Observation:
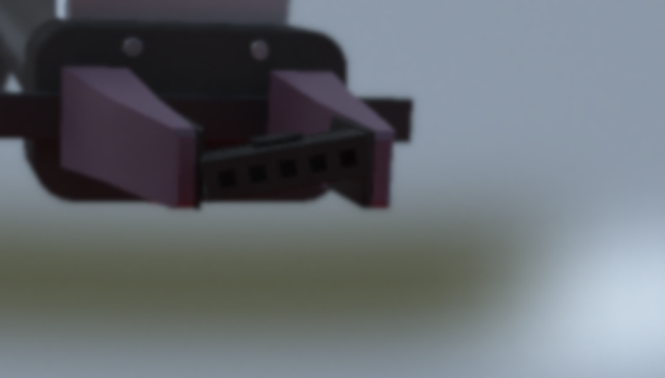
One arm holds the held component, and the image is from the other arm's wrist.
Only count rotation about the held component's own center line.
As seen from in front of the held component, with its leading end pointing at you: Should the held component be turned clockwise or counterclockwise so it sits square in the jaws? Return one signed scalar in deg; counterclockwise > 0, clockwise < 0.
-10

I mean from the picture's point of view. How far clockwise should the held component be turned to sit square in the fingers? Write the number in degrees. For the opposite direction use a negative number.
10

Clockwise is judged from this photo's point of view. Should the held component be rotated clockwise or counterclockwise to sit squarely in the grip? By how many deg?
clockwise, 10°
